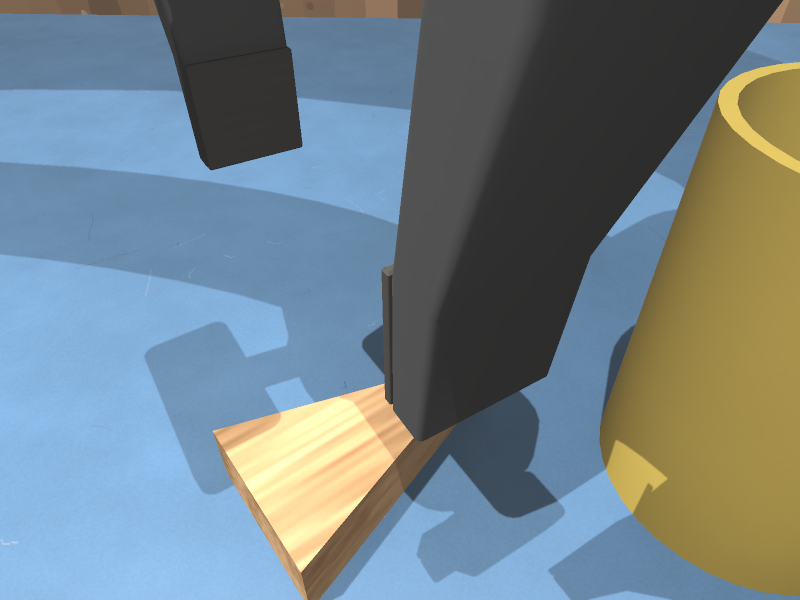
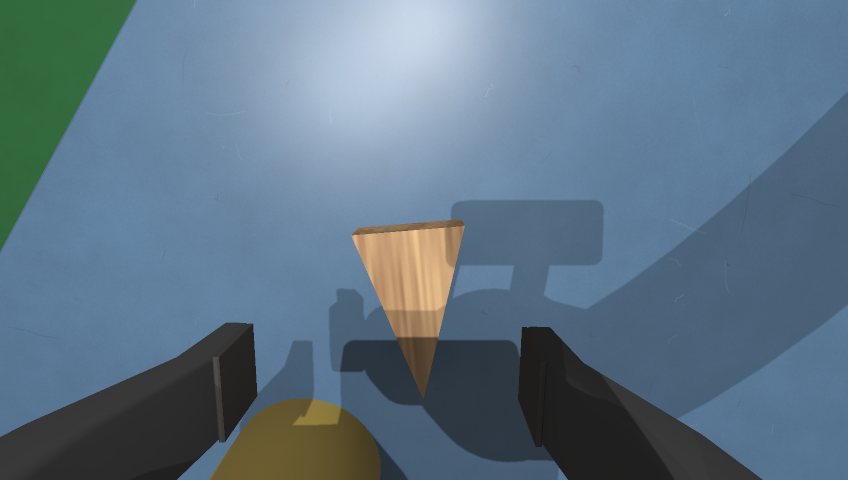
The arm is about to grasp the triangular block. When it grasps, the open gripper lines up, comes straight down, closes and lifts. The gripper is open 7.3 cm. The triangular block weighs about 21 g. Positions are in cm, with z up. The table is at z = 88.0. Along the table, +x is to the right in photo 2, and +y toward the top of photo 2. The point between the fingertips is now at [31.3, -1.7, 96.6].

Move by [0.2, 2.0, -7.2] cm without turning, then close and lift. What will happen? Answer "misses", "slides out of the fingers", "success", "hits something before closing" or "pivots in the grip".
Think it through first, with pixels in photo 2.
Open fingertips: [319, 240] and [492, 242]
Their height above the table: 1.4 cm
Way in: clear.
The fingers overlap it by 0.6 cm from their tips.
Width at the pads: 4.5 cm
Once gripped, the pads press on it head-on.
Weight: about 21 g
Center of mass: [413, 282], 1.9 cm horizontally from the middle of where it's gripped
The pads can hold that.
Answer: success

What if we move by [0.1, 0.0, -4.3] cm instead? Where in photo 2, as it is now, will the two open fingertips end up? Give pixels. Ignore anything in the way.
[302, 308] and [499, 311]

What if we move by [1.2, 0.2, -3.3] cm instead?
[323, 312] and [534, 315]

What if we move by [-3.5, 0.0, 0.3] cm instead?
[120, 365] and [391, 368]
